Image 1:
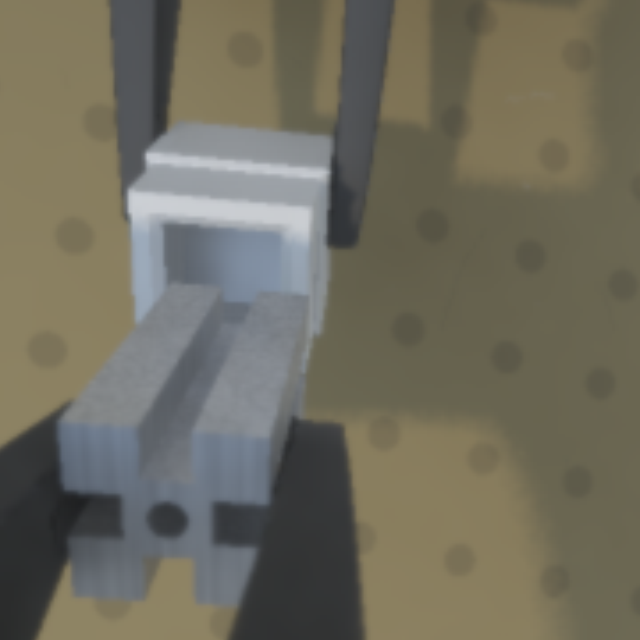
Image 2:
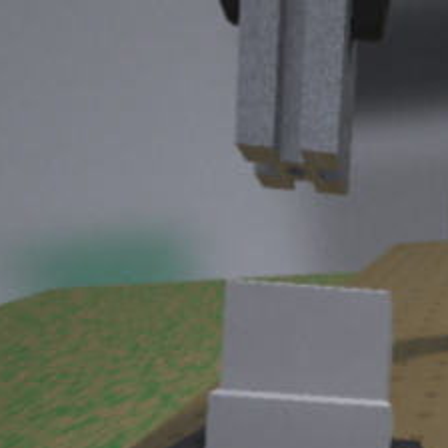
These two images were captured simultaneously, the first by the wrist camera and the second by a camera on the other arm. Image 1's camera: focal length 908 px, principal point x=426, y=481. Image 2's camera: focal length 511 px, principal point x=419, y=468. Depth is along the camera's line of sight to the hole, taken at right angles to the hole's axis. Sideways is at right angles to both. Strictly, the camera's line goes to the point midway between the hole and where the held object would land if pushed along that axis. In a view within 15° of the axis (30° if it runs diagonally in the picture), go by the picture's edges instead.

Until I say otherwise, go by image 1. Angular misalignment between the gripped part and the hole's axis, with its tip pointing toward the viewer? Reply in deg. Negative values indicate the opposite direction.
-4
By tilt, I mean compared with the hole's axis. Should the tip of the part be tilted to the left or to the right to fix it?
The tip should be tilted to the left.
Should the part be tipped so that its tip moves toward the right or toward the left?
Its tip should move toward the left.
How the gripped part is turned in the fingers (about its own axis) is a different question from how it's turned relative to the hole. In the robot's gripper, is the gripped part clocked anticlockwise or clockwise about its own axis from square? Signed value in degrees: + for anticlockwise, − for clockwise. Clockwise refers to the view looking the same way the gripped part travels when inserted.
0
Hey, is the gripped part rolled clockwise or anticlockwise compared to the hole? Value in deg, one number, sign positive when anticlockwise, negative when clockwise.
0
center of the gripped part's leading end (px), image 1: x=240, y=353
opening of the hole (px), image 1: x=221, y=287
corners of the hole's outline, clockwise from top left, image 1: x=160, y=224, x=281, y=235, x=278, y=345, x=165, y=336
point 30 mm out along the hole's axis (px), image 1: x=191, y=356
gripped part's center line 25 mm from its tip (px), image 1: x=212, y=417
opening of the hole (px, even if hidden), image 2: x=321, y=308
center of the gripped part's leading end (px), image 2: x=296, y=171
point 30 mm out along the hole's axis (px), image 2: x=330, y=170
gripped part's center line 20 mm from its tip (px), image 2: x=301, y=72
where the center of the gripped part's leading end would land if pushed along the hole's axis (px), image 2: x=288, y=305
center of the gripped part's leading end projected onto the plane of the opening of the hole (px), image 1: x=261, y=288
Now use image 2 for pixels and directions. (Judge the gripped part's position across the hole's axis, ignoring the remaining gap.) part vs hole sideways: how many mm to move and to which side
7 mm, right
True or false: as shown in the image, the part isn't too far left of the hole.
False
